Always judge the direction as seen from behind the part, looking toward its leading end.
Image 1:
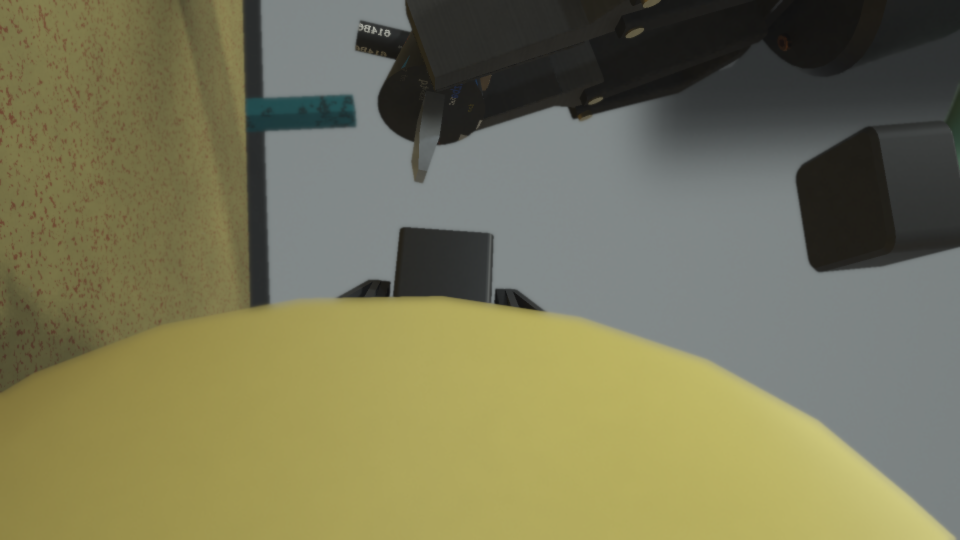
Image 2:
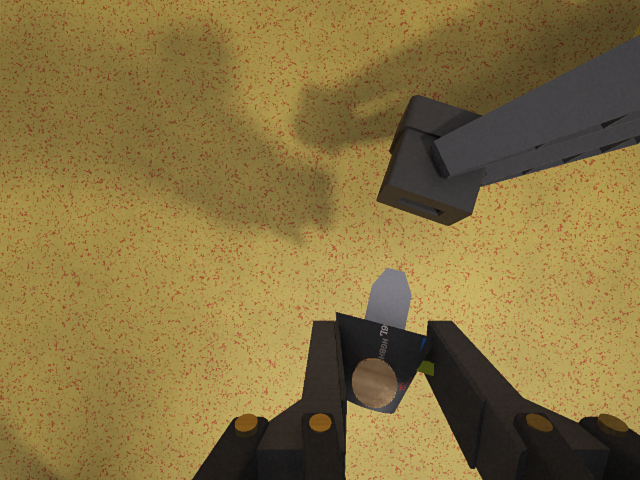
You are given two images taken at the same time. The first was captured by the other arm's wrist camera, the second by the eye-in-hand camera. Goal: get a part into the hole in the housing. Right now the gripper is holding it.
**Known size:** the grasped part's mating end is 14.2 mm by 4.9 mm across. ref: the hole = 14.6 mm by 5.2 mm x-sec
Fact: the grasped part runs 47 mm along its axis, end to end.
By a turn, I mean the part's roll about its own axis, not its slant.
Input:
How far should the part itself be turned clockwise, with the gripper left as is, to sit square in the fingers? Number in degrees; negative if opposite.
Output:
+8.4

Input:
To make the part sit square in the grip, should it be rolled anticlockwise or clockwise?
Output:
clockwise

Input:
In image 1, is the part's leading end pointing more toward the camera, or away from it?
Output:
toward
